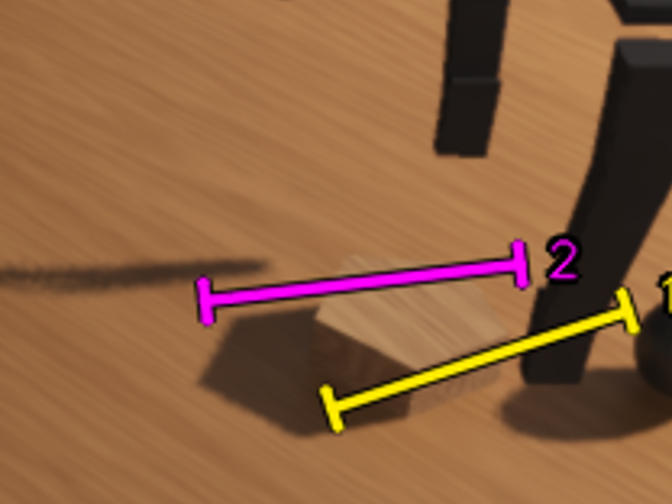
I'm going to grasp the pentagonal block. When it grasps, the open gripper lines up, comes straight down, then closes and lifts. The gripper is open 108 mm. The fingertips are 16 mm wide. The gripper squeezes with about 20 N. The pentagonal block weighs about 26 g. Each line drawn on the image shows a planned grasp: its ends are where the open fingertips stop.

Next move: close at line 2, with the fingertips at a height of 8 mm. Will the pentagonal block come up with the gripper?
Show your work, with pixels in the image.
Open fingertips: (205, 301) and (520, 264)
Way in: clear.
The fingers overlap it by 11 mm from their tips.
They meet a corner or a slope.
That's too steep for friction to hold.
Answer: No.
